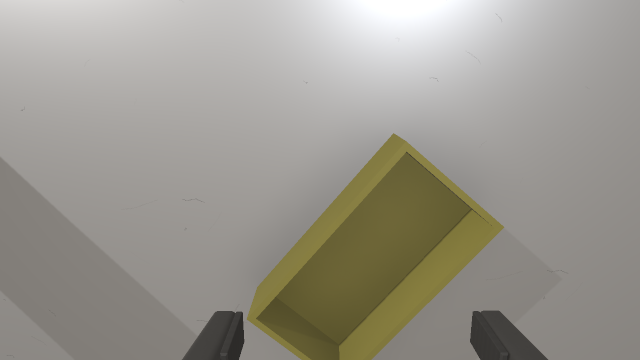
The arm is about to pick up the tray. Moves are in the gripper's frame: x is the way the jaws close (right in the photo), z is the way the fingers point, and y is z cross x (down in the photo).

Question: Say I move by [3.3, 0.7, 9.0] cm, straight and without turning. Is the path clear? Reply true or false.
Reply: true

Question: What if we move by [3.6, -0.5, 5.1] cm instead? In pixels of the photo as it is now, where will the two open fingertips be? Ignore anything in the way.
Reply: [350, 247] and [513, 246]

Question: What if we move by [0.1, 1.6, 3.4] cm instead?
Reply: [265, 313] and [440, 313]

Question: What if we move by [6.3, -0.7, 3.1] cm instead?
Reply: [423, 261] and [609, 260]
